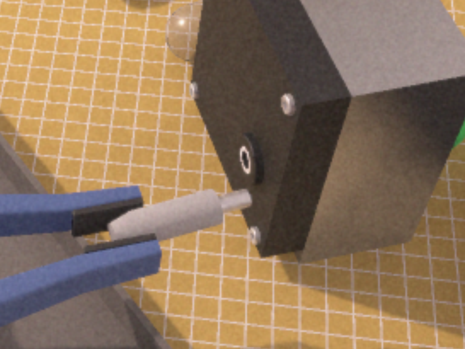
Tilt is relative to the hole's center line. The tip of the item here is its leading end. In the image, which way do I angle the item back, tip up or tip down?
Tip down
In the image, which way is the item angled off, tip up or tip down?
Tip up
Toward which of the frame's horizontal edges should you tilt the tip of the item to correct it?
Toward the bottom edge
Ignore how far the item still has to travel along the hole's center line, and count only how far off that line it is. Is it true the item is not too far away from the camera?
Yes
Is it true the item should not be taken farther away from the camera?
No
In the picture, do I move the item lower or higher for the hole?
Move it higher in the picture.
